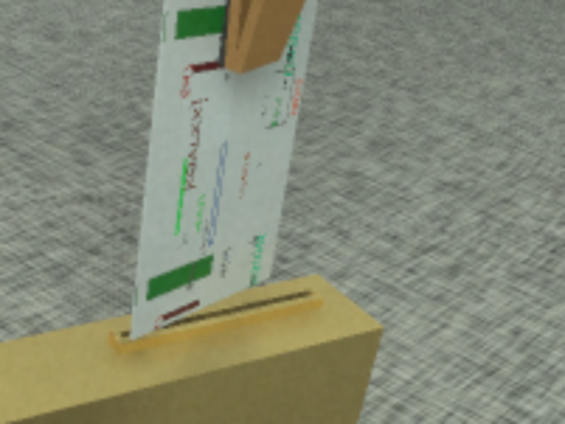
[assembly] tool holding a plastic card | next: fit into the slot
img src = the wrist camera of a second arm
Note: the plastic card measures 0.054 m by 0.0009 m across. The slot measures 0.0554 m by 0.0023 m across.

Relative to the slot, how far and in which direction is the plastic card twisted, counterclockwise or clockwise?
It's twisted 21° counterclockwise.
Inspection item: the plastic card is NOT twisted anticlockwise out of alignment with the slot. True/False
False
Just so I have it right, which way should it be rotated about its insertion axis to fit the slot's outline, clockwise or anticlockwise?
Clockwise
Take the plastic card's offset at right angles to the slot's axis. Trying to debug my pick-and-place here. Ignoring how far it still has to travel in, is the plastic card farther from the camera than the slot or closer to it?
Closer
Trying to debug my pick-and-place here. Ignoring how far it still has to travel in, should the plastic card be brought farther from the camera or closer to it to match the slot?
Farther
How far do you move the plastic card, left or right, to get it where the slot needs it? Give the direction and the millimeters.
4 mm right
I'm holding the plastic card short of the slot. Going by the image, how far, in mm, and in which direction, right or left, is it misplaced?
4 mm, left
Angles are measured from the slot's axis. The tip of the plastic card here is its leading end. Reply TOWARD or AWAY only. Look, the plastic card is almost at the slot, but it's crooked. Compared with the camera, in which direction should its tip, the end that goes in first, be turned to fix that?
AWAY
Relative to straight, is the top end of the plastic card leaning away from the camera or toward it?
It leans 7 degrees away from the camera.
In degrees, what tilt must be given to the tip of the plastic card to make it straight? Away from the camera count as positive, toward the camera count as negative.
+7°
